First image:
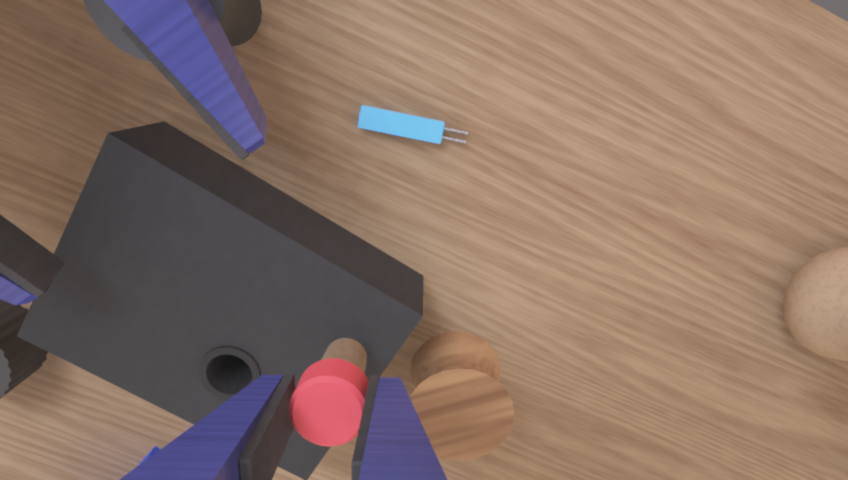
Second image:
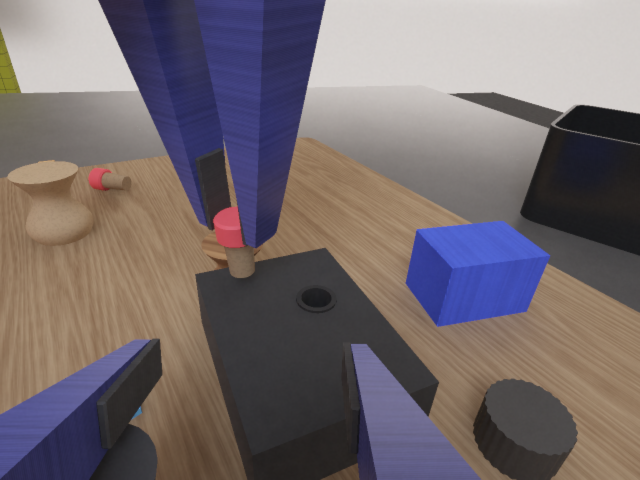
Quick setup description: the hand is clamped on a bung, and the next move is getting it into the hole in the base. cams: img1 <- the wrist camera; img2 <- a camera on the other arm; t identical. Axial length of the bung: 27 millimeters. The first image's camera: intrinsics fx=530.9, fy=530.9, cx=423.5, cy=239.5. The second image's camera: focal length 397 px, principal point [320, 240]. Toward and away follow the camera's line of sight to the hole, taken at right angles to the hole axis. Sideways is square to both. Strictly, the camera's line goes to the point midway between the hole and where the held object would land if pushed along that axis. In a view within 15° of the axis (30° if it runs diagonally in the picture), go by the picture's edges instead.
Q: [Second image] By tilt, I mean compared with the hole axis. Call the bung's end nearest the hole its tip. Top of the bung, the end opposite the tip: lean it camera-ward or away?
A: Away
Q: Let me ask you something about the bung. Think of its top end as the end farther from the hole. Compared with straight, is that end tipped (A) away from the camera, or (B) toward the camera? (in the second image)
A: B
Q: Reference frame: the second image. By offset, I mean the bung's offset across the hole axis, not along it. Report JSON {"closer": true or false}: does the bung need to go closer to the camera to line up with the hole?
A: {"closer": true}
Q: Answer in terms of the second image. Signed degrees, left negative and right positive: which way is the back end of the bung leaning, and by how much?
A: -3°
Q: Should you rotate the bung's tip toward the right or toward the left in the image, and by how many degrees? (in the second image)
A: Toward the left, 3°
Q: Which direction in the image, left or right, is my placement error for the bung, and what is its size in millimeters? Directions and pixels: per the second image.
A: Left, 31.1 mm
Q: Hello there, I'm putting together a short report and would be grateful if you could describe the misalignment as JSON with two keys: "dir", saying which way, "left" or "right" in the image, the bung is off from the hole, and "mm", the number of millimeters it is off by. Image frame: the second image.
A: {"dir": "left", "mm": 31.1}
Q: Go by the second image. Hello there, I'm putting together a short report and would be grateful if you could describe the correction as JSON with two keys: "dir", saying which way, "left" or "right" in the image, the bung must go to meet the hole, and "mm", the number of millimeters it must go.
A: {"dir": "right", "mm": 31.1}
